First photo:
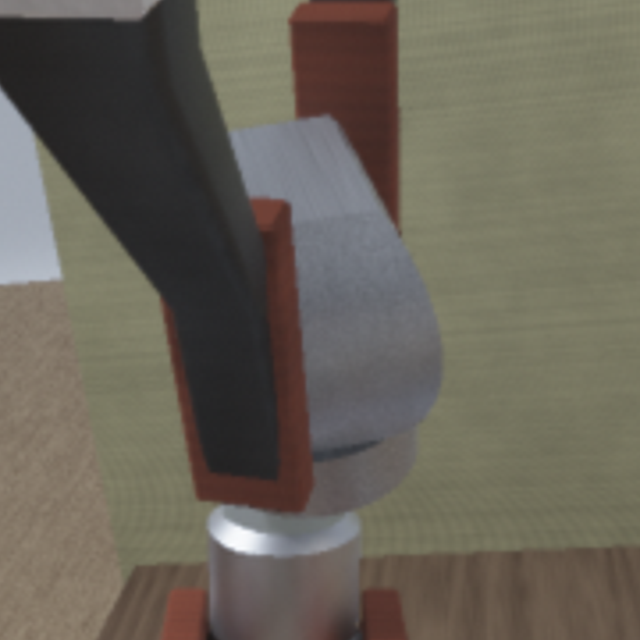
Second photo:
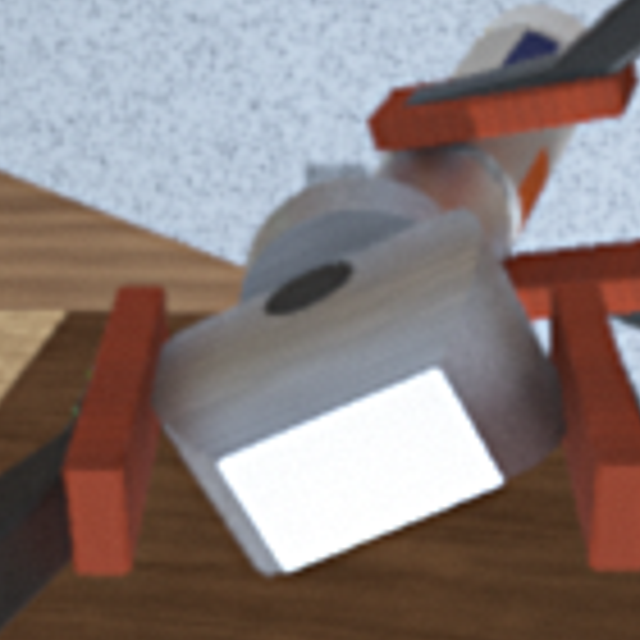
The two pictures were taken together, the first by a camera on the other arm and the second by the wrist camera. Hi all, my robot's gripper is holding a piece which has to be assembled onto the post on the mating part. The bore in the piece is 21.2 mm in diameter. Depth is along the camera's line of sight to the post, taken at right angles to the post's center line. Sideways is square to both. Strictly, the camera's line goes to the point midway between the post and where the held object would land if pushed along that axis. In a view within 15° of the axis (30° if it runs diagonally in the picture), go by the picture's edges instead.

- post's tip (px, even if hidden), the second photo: [399, 274]
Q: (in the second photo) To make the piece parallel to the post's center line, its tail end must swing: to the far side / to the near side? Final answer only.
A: far side
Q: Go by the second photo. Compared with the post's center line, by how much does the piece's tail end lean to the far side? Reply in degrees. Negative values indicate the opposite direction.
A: -11
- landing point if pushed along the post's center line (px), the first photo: [311, 504]
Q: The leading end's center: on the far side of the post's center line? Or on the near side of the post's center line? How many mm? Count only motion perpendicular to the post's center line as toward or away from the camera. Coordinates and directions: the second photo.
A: 1.4 mm to the near side
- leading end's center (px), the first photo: [312, 447]
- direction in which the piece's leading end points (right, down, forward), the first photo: [0.08, 0.74, 0.67]
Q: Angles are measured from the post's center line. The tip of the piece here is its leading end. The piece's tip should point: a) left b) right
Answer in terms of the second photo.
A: b
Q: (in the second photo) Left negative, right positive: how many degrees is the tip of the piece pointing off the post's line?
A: -16°
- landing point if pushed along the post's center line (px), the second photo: [379, 249]
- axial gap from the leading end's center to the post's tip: 8.2 mm
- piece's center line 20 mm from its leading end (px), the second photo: [359, 366]
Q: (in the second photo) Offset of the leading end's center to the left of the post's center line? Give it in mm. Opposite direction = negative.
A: 3.8
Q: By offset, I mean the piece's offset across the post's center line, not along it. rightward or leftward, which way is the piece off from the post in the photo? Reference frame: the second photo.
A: leftward
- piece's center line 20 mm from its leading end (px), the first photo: [301, 320]
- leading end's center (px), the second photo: [358, 279]
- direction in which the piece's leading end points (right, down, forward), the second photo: [-0.01, -0.41, 0.91]
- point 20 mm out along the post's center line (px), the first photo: [283, 364]
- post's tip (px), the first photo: [284, 508]
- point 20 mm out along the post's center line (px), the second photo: [346, 354]
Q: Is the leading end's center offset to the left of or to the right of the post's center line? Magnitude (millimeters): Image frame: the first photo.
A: 3.7 mm right
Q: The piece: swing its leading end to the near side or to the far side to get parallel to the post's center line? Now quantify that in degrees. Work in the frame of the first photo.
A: 19 degrees to the near side
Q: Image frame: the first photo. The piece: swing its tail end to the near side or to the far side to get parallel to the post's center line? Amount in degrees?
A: 19 degrees to the far side
